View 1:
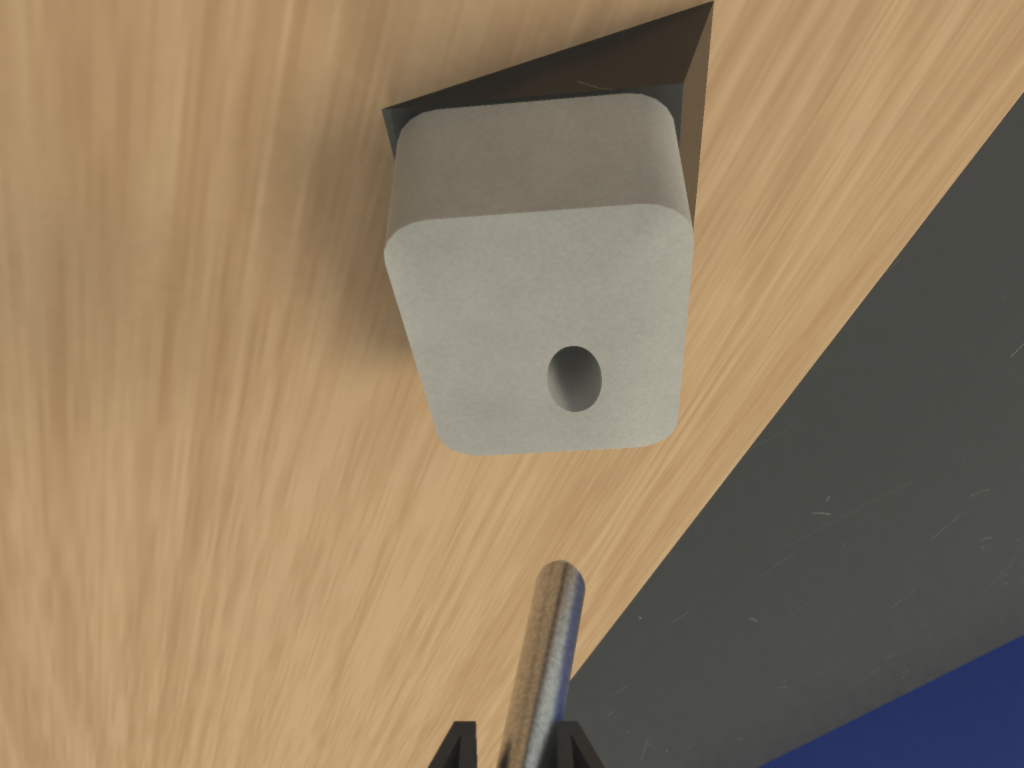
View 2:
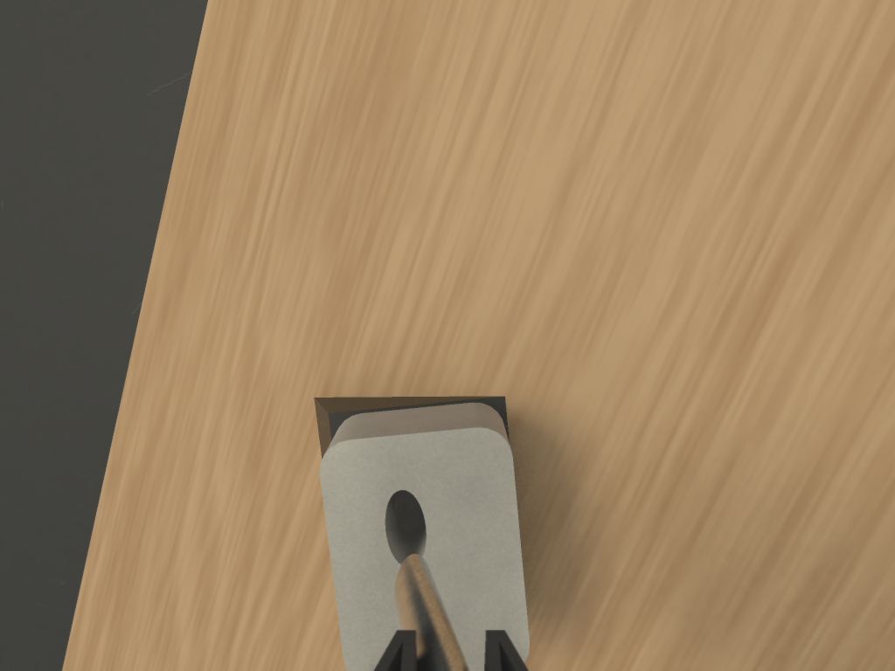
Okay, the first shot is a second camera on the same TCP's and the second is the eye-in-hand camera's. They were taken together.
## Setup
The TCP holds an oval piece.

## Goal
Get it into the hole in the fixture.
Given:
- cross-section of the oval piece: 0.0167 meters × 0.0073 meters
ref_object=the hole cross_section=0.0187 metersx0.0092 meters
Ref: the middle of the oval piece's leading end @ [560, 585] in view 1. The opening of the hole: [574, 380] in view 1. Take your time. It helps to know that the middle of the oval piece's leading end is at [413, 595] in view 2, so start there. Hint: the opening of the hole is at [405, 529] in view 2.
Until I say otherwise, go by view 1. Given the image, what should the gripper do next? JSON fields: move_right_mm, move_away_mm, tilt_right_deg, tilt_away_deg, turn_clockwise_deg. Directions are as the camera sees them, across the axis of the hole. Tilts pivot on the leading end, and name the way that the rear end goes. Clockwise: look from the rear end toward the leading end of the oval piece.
{"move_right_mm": 3.5, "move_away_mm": -1.9, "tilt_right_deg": 12, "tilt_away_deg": 3, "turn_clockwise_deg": -6}
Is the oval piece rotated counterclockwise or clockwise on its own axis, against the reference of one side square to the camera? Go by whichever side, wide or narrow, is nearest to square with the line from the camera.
Counterclockwise
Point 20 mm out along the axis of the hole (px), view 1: [580, 483]
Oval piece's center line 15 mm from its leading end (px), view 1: [541, 685]
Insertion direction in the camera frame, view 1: [0.00, -0.80, 0.60]
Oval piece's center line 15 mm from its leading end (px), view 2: [429, 642]
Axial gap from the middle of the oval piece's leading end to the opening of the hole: 36 mm
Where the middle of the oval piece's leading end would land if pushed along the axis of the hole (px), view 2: [420, 519]
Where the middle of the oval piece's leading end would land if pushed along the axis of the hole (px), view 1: [553, 388]
